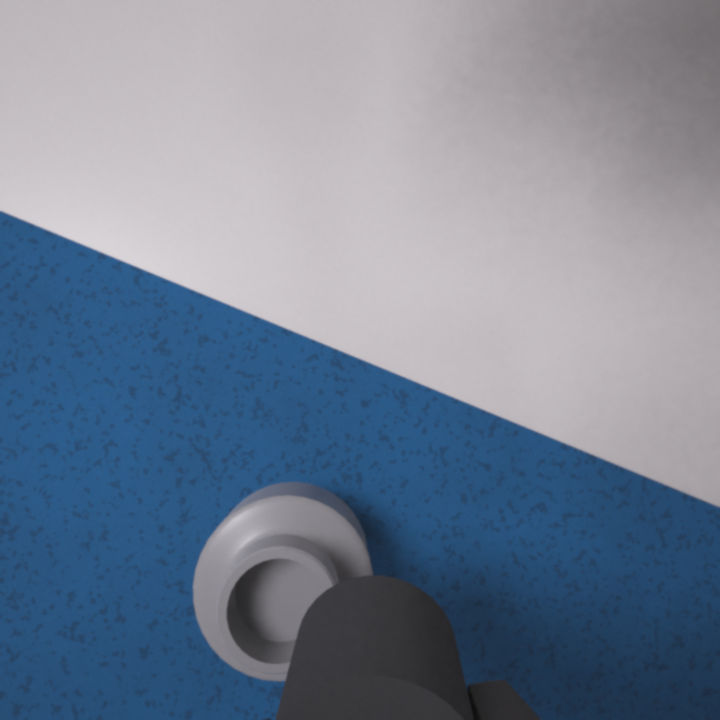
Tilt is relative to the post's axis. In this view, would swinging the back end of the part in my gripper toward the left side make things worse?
Yes
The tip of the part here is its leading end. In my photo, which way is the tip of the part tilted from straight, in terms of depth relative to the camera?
Toward the camera
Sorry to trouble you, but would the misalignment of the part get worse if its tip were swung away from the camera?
No
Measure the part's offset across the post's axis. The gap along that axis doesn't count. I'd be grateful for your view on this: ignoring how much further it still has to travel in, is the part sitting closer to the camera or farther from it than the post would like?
farther
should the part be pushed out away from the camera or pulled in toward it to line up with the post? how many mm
pulled in toward the camera, 3.3 mm
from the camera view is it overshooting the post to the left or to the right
to the right
